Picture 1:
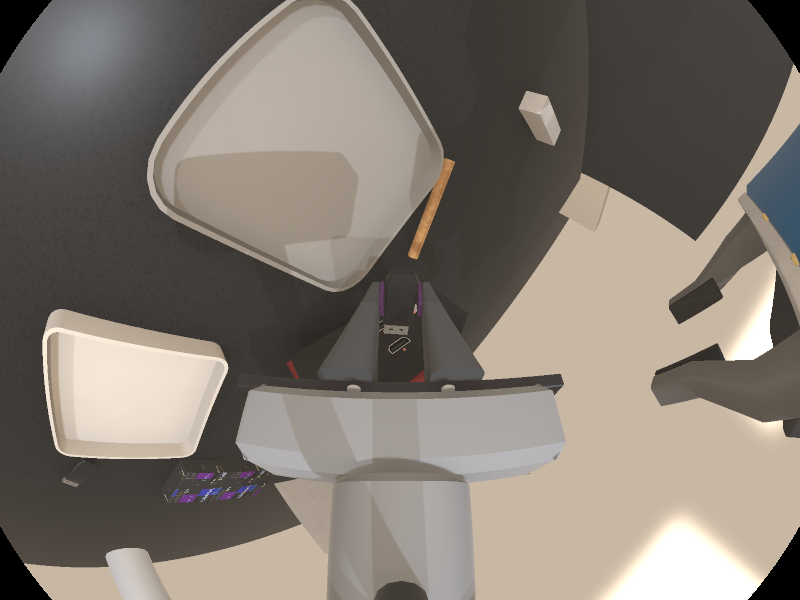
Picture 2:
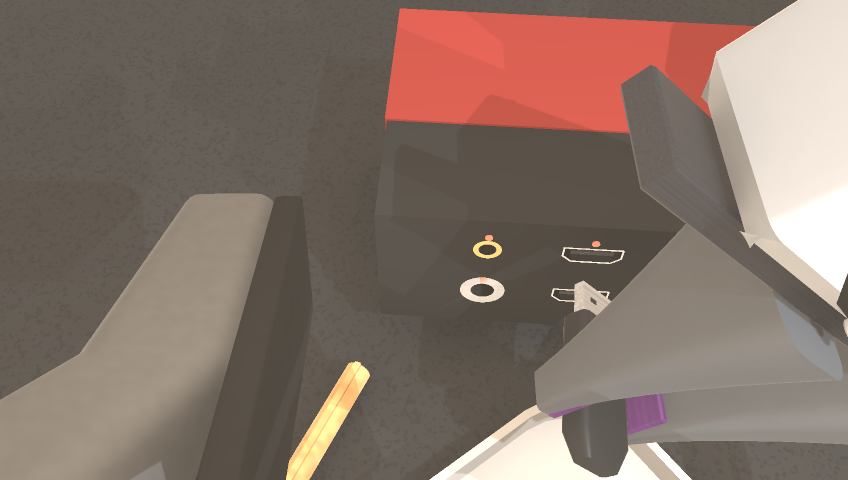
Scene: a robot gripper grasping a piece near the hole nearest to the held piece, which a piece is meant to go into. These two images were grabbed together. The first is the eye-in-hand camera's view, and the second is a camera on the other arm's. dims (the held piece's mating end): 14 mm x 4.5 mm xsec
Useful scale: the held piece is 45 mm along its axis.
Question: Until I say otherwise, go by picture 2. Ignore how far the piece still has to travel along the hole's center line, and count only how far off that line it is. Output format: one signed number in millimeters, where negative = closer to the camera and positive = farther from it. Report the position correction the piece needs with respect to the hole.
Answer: -3.1
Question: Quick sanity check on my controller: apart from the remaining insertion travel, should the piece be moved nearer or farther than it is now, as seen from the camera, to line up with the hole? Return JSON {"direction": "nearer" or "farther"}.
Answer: {"direction": "nearer"}
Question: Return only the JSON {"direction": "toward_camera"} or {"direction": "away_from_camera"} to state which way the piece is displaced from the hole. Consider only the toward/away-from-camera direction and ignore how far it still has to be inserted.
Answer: {"direction": "away_from_camera"}
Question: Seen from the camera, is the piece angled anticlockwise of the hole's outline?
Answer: No
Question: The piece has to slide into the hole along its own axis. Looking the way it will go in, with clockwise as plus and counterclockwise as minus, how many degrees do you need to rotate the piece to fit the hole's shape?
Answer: -42°
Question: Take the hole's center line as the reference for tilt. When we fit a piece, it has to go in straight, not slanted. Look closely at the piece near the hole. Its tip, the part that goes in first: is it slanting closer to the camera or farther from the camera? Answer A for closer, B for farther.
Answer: B
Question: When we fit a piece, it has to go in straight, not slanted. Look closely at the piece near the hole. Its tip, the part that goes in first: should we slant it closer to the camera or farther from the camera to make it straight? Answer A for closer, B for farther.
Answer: A
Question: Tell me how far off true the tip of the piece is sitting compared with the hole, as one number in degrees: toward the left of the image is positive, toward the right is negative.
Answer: -3°
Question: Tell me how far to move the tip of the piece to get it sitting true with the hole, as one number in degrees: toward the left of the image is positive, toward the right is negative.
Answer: 3°
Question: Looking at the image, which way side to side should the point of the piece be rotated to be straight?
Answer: Left
